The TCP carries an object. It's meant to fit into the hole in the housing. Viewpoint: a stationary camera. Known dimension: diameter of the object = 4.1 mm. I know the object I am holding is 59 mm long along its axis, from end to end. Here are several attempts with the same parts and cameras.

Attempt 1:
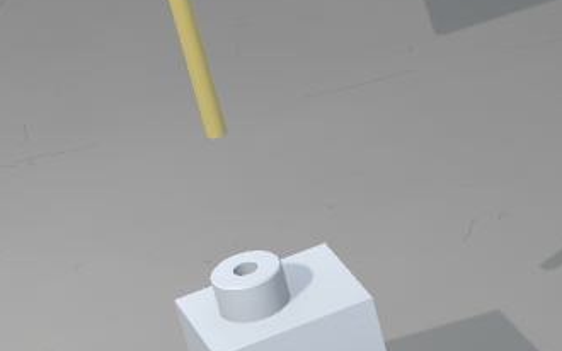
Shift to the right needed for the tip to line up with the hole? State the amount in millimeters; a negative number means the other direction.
-1.7
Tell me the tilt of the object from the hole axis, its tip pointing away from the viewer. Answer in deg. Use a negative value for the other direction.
0
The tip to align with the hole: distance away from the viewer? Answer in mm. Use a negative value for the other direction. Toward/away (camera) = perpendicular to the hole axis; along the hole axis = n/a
-3.2
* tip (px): (217, 133)
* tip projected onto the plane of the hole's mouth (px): (251, 259)
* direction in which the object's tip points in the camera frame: [0.25, 0.90, 0.35]
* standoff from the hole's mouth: 28.8 mm

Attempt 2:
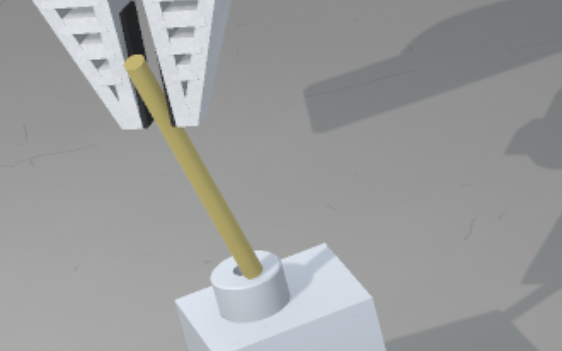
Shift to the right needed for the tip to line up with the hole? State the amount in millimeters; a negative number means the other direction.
-1.4
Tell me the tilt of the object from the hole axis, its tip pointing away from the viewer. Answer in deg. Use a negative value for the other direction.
14
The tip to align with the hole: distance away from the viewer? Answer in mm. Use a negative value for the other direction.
3.2
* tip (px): (253, 271)
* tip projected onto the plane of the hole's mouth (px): (254, 274)
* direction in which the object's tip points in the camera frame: [0.40, 0.73, 0.56]
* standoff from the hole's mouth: 0.8 mm

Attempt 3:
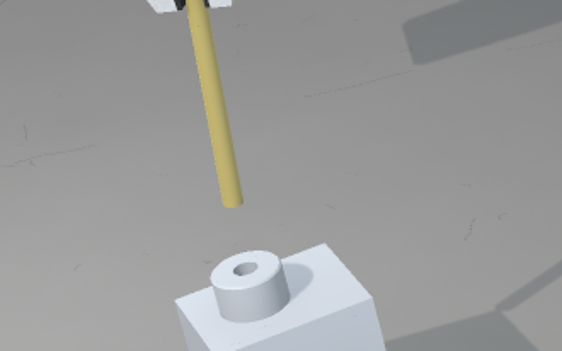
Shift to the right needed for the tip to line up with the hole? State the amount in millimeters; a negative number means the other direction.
-1.2
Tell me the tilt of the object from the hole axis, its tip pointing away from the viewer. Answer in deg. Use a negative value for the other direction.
-1
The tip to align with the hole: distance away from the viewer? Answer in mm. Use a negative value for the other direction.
0.1
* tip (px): (233, 202)
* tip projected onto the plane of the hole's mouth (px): (251, 267)
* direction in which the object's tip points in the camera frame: [0.18, 0.92, 0.35]
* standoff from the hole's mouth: 14.9 mm

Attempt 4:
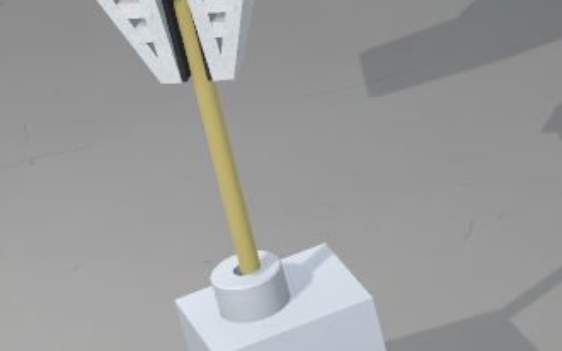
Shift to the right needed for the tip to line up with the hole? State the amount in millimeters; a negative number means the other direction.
-1.1
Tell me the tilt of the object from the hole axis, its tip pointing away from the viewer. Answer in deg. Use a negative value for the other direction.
0
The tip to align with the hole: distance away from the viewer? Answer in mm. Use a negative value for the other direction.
2.7
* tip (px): (250, 267)
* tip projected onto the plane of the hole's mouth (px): (252, 273)
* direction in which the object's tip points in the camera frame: [0.23, 0.90, 0.36]
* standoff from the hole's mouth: 1.4 mm

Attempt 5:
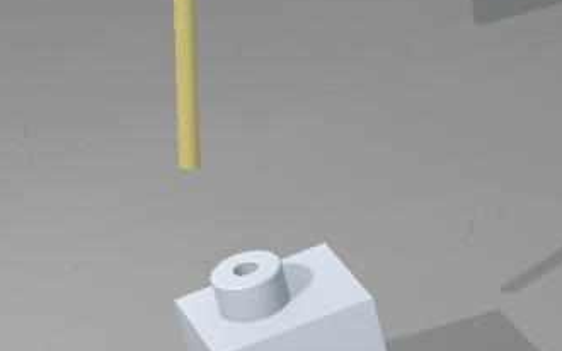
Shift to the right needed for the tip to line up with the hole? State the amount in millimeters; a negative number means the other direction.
5.2
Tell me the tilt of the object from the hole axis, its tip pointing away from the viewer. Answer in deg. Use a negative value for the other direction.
-6
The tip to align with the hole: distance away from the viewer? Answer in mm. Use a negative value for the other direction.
1.7
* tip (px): (189, 165)
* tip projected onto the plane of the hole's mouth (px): (221, 279)
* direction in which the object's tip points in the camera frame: [0.03, 0.97, 0.25]
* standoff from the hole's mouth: 25.9 mm

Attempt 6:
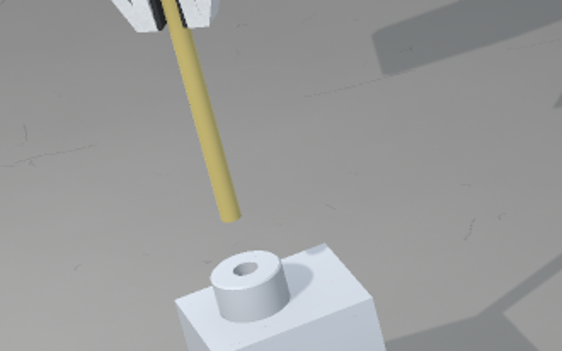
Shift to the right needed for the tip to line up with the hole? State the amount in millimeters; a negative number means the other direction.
0.0
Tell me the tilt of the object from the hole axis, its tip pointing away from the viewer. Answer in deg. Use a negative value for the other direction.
0
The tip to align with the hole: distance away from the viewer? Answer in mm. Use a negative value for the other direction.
0.0
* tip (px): (231, 217)
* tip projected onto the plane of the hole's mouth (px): (245, 268)
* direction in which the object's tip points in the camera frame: [0.25, 0.90, 0.36]
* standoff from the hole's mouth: 11.9 mm

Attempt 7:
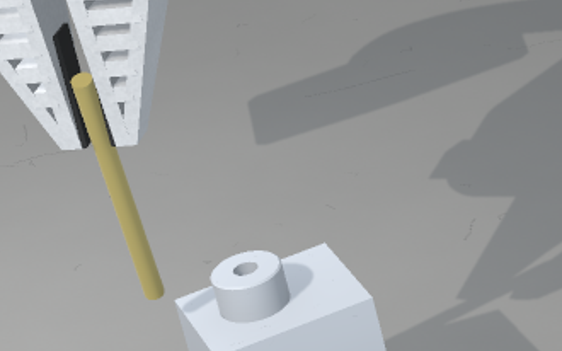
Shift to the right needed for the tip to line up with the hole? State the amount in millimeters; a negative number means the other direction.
18.6
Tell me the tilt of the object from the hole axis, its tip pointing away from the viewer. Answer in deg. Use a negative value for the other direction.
18
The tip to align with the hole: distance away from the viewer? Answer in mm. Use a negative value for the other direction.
0.6
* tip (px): (154, 292)
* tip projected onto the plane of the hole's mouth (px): (155, 295)
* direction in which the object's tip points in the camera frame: [0.23, 0.75, 0.62]
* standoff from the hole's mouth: 0.8 mm

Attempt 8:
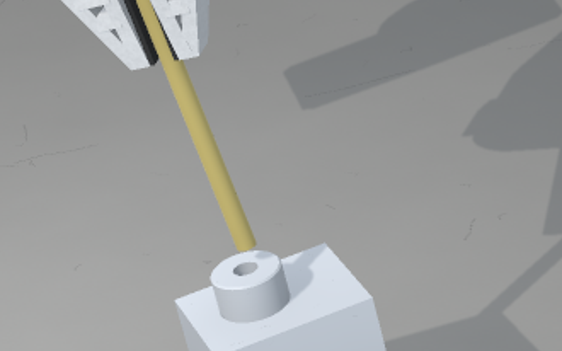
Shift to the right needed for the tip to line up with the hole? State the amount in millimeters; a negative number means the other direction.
-1.5
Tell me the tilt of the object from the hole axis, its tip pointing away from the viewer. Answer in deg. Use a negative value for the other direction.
-3
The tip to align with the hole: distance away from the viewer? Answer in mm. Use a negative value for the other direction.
-0.5
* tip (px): (246, 246)
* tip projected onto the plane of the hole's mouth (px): (252, 265)
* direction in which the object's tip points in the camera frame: [0.36, 0.88, 0.30]
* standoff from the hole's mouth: 4.6 mm
